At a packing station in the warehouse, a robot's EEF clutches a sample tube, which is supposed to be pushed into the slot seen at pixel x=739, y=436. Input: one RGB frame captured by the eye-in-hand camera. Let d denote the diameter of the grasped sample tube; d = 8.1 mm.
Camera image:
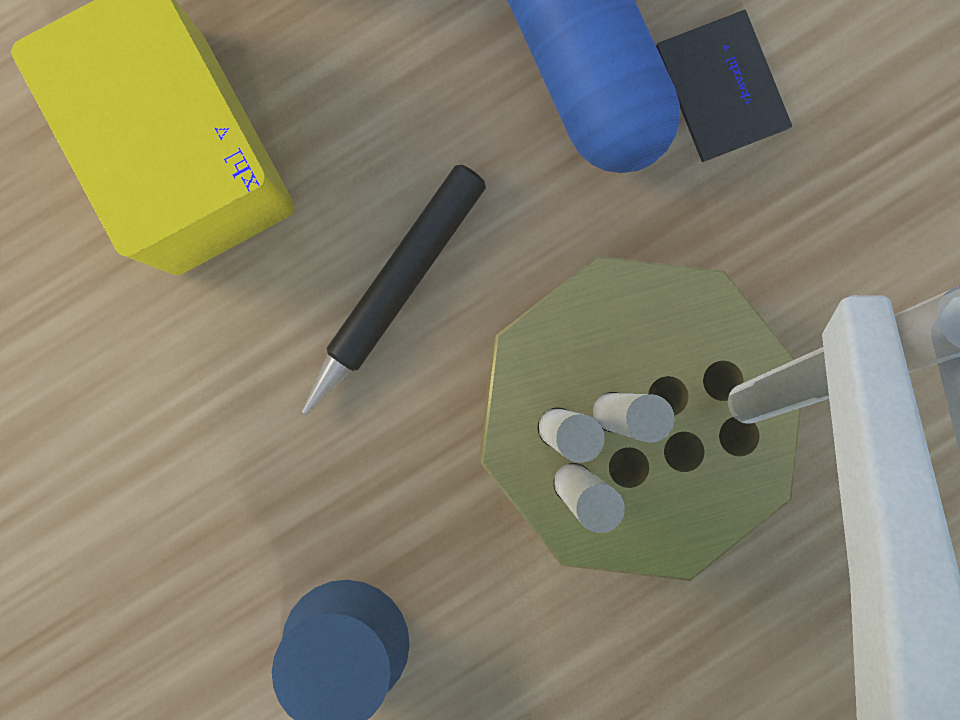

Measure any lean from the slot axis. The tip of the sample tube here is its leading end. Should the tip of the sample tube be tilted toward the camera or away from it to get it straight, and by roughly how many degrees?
Away from the camera, 3°
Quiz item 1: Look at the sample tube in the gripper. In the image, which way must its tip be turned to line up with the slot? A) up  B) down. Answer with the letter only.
A
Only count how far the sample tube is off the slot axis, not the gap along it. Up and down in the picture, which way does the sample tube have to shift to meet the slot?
Down
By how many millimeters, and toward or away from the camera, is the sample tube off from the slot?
2.7 mm toward the camera.
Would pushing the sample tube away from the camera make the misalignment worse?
No
